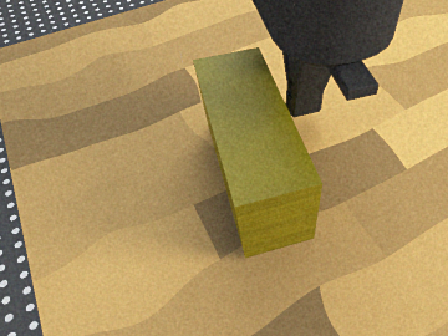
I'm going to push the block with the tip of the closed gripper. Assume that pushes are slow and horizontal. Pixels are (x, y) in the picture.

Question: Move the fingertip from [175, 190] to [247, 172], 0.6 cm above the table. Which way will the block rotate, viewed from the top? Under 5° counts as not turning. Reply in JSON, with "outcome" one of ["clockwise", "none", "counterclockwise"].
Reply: {"outcome": "none"}
